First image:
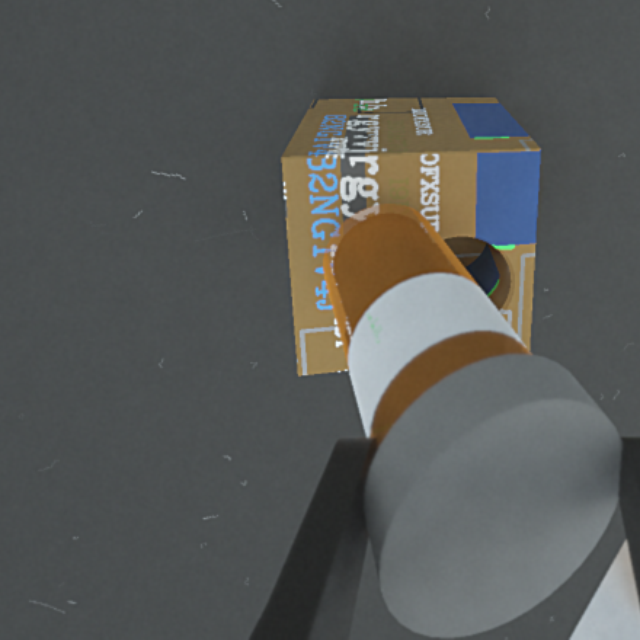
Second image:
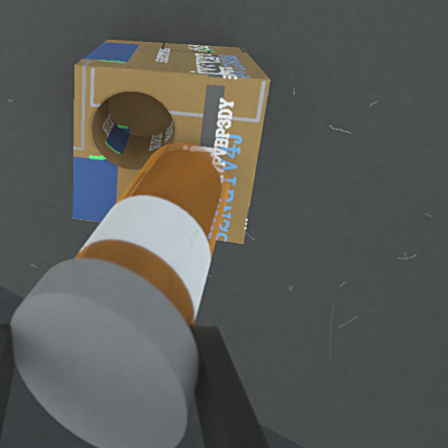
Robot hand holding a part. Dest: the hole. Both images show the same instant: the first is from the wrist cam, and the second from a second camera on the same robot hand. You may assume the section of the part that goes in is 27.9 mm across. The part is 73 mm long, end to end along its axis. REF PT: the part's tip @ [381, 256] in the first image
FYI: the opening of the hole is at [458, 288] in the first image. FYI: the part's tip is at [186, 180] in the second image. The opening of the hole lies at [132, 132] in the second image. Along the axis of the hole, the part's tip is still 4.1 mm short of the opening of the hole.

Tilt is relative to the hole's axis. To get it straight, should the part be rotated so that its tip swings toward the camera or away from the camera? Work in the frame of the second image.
Away from the camera
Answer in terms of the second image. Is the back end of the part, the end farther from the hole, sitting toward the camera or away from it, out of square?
Away from it
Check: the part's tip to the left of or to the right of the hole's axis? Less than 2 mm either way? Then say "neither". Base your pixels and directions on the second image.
Right
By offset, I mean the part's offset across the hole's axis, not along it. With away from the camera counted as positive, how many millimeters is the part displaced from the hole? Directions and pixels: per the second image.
12.2 mm
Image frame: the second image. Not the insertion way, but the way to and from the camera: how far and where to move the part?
12.2 mm closer to the camera
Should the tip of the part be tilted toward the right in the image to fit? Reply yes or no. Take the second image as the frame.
no
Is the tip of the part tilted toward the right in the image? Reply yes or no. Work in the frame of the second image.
yes
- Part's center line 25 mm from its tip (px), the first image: [409, 310]
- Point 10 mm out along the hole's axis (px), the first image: [463, 310]
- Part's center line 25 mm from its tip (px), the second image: [165, 221]
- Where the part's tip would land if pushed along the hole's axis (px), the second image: [186, 174]
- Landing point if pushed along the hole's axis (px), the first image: [381, 247]
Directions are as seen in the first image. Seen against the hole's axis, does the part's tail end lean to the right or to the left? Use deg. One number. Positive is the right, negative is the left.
13
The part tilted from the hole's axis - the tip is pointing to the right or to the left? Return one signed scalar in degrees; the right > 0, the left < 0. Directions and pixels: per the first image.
-13
